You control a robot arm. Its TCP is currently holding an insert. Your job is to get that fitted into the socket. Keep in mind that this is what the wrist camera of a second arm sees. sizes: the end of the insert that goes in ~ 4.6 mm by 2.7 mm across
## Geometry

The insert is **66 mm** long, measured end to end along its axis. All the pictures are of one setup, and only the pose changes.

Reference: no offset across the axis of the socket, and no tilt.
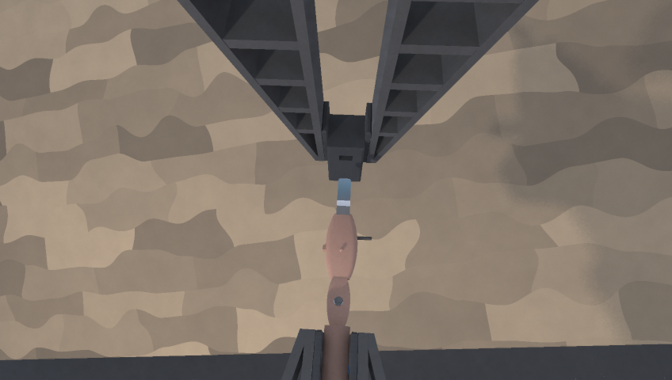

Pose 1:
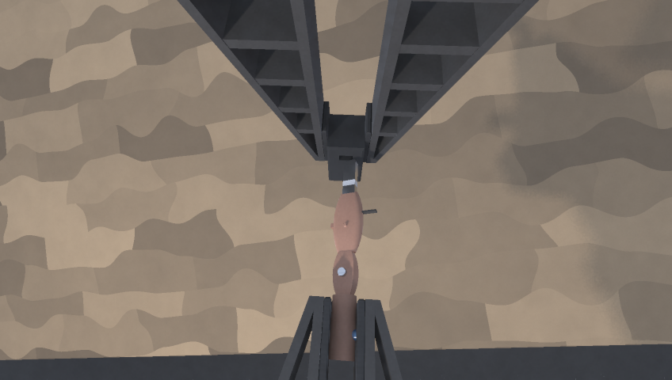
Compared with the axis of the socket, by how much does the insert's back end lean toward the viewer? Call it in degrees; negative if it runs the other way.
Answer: 1

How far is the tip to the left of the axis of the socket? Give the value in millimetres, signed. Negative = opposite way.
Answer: -2.1

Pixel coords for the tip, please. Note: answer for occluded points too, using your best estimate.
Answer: [351, 161]

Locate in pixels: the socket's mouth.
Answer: [345, 158]

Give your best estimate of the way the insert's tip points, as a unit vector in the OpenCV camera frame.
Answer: [0.07, -0.87, 0.49]

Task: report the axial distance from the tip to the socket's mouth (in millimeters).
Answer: 1.5

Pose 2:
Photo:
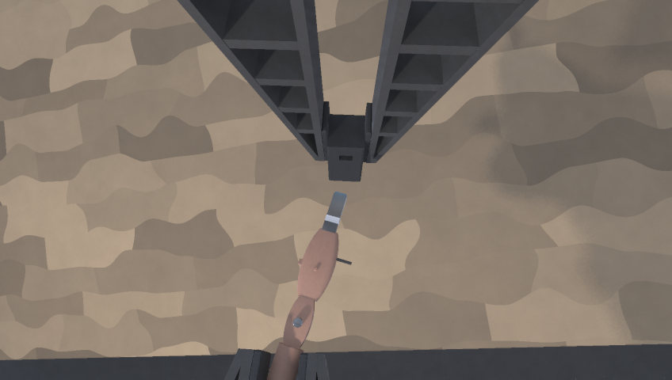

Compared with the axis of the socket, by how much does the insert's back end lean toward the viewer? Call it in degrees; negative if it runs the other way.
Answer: -4

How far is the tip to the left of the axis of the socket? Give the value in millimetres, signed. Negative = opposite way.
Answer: 1.1

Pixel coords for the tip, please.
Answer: [341, 193]

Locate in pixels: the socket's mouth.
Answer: [345, 158]

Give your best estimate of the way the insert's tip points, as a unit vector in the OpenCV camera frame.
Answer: [0.29, -0.87, 0.41]

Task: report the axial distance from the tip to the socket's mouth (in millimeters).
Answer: 17.3

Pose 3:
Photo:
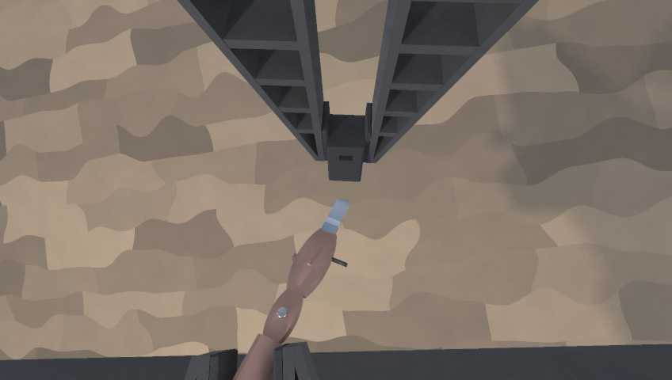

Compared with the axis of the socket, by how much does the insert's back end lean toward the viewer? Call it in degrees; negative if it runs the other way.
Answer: 13

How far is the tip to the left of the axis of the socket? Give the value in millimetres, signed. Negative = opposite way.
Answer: -0.1

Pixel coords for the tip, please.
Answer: [343, 201]

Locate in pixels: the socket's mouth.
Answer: [345, 158]

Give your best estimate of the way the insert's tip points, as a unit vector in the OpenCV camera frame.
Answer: [0.39, -0.68, 0.62]

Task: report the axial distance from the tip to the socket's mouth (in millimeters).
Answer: 19.0
